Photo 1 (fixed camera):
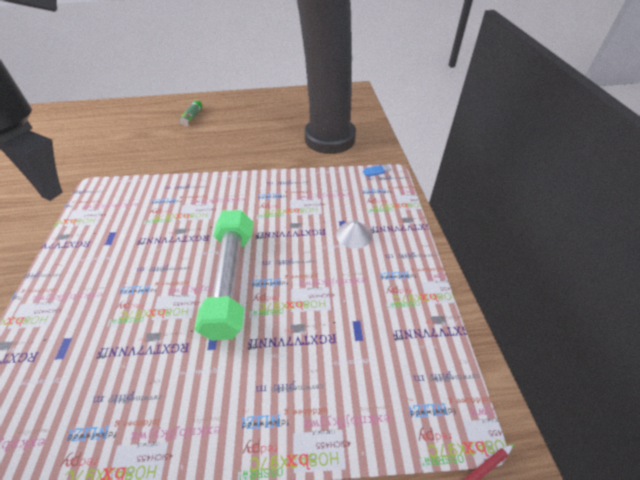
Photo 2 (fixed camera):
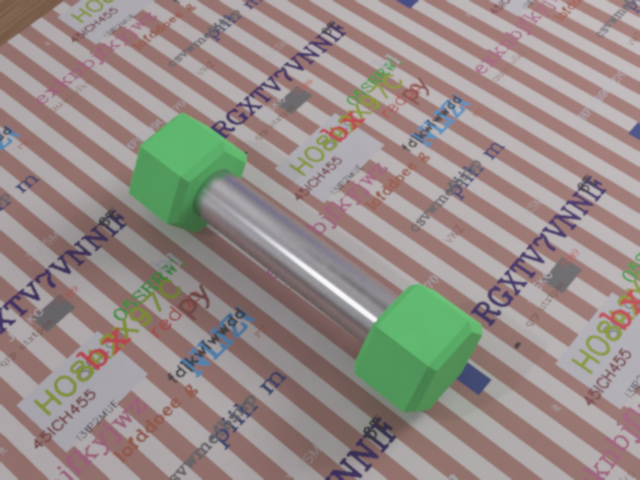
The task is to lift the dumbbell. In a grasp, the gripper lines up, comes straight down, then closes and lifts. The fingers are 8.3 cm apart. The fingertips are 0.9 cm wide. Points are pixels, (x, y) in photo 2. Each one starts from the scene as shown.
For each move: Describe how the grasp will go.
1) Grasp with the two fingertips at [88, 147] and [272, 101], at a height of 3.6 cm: It slips out as the fingers close.
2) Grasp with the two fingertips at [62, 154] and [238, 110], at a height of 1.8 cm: The fingers miss it, and close on air.
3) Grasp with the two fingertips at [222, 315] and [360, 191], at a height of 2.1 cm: It's held firmly, and lifts cleanly.
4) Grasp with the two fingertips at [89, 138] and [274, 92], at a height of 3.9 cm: It slips out as the fingers close.
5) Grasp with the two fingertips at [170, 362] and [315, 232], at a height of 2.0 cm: It's held firmly, and lifts cleanly.
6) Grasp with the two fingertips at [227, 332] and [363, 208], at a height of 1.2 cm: It's held firmly, and lifts cleanly.
